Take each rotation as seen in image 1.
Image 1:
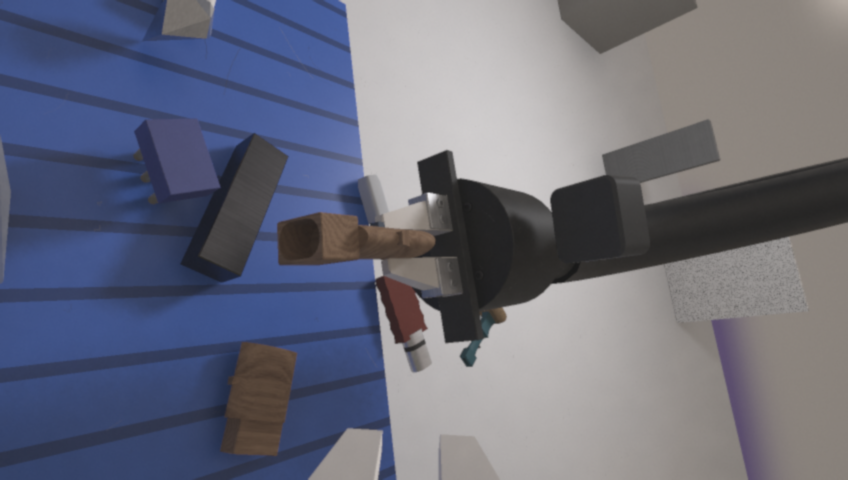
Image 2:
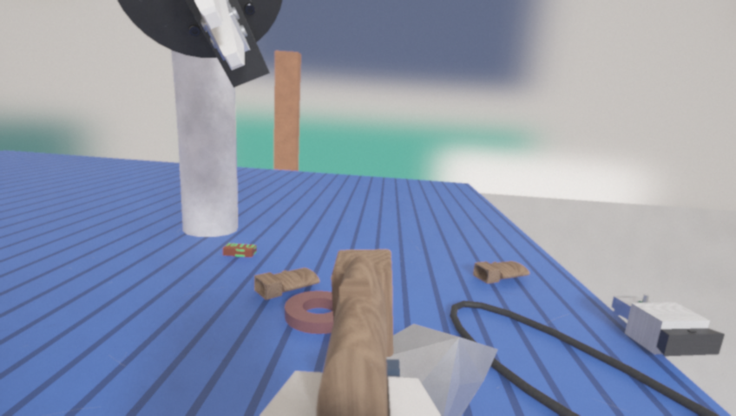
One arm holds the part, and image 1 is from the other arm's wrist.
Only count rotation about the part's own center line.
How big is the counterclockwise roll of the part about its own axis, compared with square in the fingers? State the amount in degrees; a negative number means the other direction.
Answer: -5
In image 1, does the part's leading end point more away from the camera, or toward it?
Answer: Toward
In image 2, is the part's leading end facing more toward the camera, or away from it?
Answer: Away
